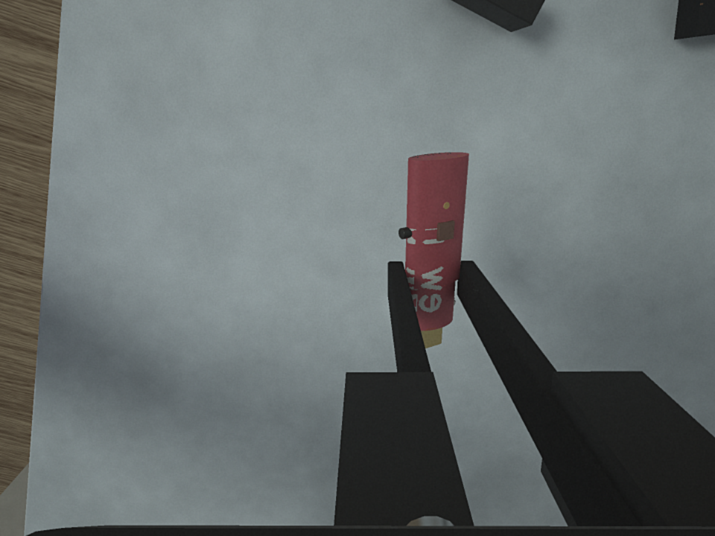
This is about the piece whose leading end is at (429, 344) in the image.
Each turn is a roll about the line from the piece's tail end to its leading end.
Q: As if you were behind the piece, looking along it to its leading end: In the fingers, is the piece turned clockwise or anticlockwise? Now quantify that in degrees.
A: 27° anticlockwise

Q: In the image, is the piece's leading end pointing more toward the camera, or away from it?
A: Away

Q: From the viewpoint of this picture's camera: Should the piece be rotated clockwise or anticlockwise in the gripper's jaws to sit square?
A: Clockwise

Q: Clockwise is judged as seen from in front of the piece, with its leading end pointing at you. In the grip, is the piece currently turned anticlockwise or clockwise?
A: Clockwise
